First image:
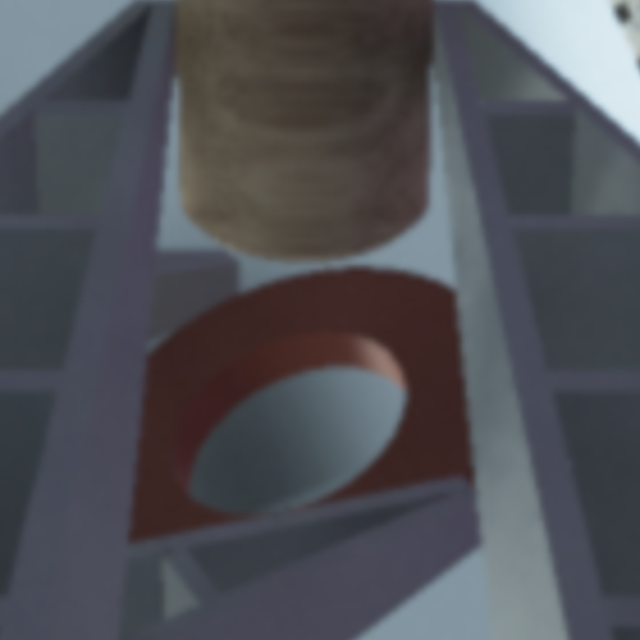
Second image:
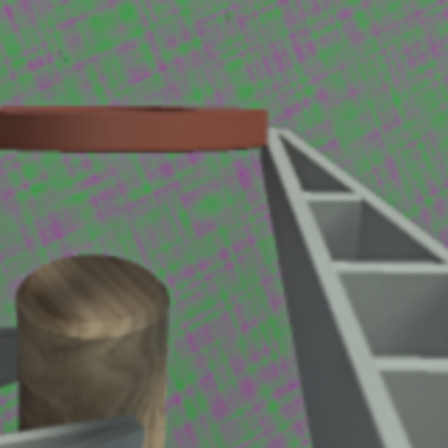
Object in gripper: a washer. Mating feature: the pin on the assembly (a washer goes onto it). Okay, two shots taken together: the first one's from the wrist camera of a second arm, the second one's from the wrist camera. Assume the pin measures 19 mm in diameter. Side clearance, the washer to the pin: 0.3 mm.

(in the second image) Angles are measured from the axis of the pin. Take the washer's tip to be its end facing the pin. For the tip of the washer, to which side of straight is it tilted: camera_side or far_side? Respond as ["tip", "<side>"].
["tip", "camera_side"]
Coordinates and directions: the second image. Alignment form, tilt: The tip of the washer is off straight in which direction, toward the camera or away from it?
The tip is off straight by 21.2° toward the camera.
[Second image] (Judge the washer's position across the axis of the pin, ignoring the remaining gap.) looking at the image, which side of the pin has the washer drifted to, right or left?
right
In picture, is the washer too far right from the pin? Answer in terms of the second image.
Yes
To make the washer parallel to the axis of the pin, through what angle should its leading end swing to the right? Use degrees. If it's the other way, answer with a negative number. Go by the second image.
-0.3
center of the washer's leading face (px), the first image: [287, 419]
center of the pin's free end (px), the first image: [304, 209]
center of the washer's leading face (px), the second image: [111, 144]
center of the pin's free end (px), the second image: [92, 287]
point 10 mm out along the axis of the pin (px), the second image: [92, 214]
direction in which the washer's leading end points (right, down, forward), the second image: [0.00, 1.00, 0.01]
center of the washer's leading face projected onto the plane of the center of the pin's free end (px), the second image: [110, 289]
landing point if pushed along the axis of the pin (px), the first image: [286, 199]
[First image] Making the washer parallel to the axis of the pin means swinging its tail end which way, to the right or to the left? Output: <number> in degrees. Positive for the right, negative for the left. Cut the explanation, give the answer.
-18.8
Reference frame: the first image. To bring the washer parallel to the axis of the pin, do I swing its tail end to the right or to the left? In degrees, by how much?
18.8° left
